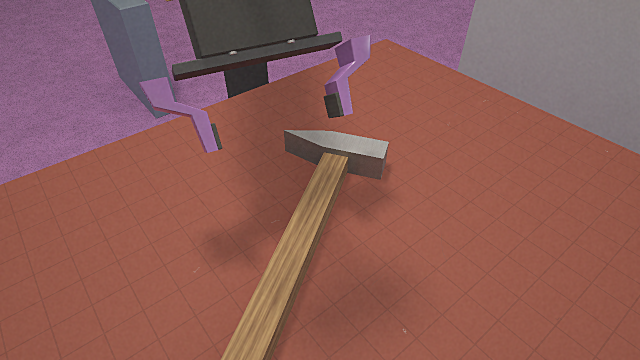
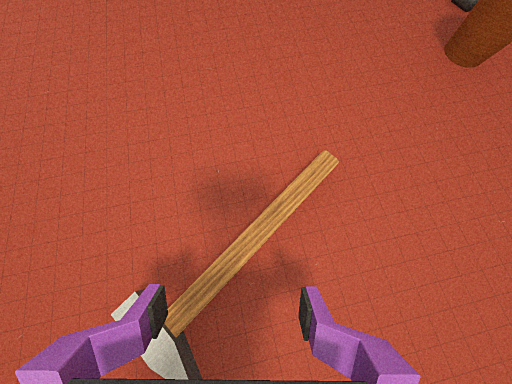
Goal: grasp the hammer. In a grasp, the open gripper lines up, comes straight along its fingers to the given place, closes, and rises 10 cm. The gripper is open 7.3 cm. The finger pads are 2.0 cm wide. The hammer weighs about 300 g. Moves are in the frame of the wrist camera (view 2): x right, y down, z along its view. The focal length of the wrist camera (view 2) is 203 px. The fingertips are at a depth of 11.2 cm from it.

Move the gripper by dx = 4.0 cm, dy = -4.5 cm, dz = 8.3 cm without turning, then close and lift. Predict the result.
It slips out of the fingers as they lift.

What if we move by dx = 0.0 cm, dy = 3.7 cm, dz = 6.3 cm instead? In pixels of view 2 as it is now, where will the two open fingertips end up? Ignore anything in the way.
[199, 304] and [283, 305]

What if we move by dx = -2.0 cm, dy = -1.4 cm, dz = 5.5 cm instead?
[171, 246] and [260, 248]

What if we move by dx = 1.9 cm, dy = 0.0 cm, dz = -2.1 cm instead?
[187, 324] and [351, 327]

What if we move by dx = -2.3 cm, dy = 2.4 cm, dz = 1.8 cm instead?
[142, 322] and [257, 323]

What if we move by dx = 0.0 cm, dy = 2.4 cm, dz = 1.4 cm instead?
[177, 325] and [294, 327]

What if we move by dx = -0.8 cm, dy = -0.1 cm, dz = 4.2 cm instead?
[179, 269] and [276, 270]

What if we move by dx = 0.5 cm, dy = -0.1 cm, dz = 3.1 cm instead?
[193, 274] and [297, 275]

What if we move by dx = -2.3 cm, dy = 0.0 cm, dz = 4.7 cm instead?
[163, 267] and [257, 268]
